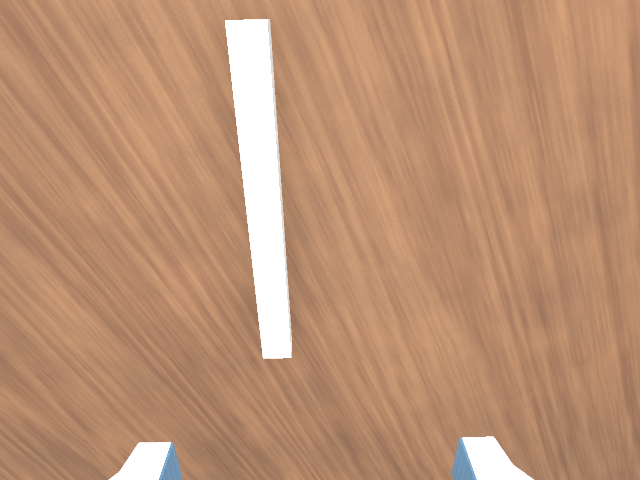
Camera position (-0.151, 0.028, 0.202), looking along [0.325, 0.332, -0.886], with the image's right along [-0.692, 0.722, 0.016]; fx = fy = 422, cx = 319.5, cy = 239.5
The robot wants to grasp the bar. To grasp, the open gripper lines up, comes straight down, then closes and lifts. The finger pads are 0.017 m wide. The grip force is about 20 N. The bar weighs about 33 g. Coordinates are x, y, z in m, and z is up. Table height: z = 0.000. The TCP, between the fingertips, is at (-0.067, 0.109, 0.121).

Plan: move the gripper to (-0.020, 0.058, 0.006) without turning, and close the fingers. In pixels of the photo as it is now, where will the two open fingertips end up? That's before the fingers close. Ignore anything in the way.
(107, 261) and (262, 259)

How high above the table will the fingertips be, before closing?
0.006 m

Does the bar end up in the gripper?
No.
